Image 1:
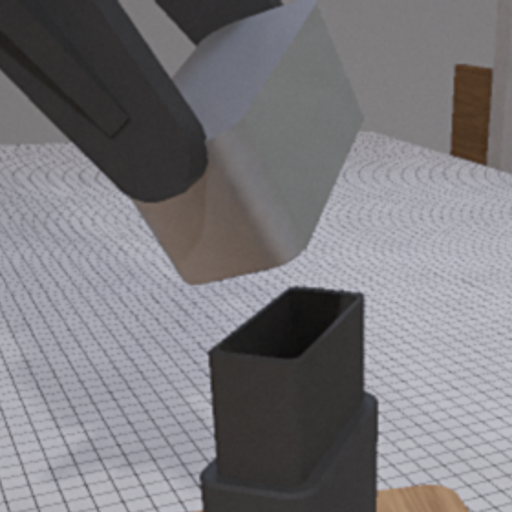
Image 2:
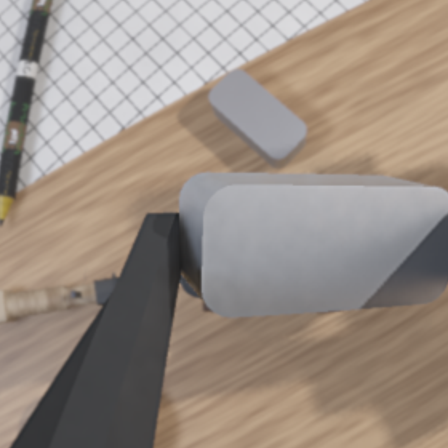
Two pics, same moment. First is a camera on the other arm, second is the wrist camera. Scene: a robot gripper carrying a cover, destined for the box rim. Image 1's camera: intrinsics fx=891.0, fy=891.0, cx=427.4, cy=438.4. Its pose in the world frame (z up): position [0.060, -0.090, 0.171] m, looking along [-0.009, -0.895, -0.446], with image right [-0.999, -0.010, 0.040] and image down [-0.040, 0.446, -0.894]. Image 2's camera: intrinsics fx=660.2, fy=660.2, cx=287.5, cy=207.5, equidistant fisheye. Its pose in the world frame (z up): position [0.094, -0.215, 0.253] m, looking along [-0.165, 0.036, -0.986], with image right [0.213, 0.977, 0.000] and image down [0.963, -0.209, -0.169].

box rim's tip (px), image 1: (293,320)
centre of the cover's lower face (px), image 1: (280,192)
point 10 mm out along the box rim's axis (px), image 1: (292,254)
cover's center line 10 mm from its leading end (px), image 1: (245,123)
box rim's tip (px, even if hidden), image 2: (264,247)
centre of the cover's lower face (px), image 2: (295,228)
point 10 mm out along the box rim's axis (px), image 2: (262,240)
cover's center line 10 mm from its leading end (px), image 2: (319,240)
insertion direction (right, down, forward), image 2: [0.00, 0.17, 0.99]
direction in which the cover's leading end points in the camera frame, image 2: [-0.35, -0.15, 0.93]
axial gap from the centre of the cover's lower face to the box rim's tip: 19.9 mm
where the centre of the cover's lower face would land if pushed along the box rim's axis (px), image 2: (294,242)
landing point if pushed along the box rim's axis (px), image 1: (285,334)
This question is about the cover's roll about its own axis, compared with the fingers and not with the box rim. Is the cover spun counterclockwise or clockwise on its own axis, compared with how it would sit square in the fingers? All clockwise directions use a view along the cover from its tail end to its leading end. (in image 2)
clockwise
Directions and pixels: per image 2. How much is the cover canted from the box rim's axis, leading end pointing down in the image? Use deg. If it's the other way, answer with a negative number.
-17.7
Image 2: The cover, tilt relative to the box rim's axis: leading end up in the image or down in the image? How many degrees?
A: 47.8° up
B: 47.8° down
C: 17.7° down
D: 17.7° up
D
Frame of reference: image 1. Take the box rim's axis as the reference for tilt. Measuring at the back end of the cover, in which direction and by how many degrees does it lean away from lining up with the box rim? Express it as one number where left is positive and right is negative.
+24.1°
